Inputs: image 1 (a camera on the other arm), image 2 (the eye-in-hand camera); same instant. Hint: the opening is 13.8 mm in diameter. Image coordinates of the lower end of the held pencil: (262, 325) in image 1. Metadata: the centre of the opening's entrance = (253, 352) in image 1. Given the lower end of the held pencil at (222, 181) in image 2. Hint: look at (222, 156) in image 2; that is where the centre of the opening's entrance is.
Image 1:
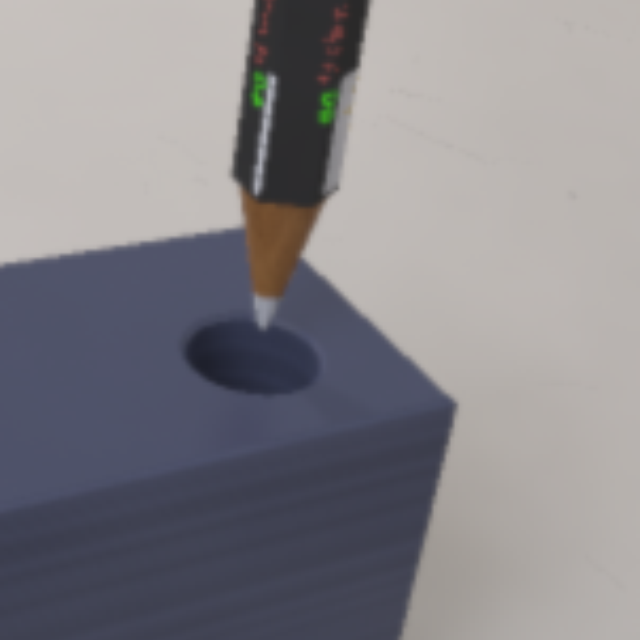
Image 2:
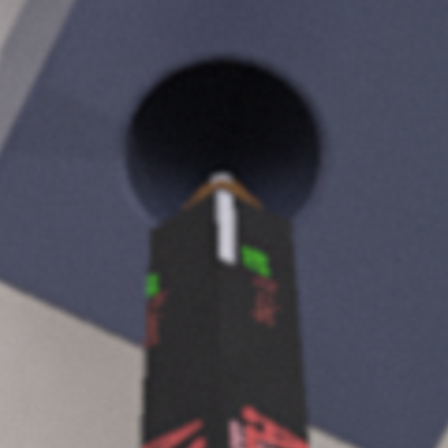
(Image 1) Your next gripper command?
It's lined up and straight, so push it straight in.

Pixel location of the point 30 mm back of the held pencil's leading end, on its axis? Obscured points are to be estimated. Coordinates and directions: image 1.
(304, 50)

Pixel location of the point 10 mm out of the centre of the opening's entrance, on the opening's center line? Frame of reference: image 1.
(267, 267)

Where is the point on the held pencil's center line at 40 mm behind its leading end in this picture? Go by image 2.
(225, 412)

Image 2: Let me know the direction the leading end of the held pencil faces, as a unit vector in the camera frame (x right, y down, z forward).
[-0.02, -0.37, 0.93]

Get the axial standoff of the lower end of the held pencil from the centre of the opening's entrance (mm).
2.8 mm

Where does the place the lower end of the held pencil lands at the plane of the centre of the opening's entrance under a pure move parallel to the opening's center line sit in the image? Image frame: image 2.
(222, 168)

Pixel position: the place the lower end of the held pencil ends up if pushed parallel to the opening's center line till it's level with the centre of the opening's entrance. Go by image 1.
(259, 348)
